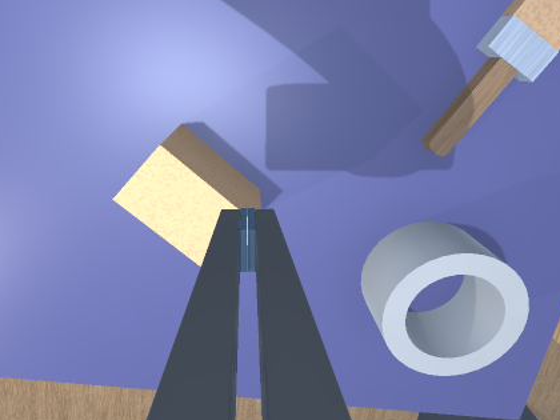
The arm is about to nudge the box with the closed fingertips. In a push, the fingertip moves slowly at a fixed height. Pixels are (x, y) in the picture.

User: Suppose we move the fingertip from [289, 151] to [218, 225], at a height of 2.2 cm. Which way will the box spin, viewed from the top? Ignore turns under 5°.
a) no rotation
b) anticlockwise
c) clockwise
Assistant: c
